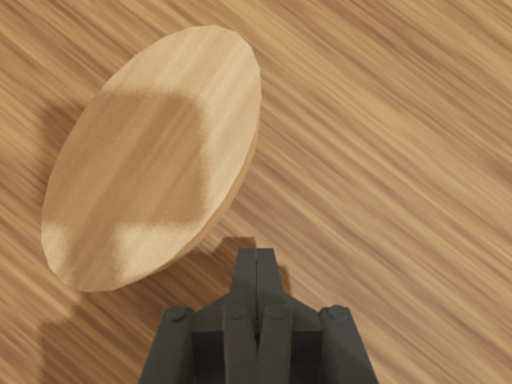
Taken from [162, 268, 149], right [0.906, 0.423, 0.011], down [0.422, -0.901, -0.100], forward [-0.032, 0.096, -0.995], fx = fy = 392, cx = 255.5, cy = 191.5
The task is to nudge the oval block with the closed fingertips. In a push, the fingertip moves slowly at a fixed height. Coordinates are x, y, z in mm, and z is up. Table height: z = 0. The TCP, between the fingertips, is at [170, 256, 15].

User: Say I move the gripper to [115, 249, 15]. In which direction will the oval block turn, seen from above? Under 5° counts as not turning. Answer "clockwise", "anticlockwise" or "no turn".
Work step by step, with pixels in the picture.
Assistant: The push goes from [255, 274] to [100, 225].
In the picture, it goes mostly left.
The center of mass is at [164, 162].
The push's line passes below the center of mass.
Pushing left, below the center of mass, turns it clockwise.
Answer: clockwise

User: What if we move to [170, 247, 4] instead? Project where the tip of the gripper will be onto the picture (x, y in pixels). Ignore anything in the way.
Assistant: [245, 293]

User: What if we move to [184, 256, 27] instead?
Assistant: [298, 299]
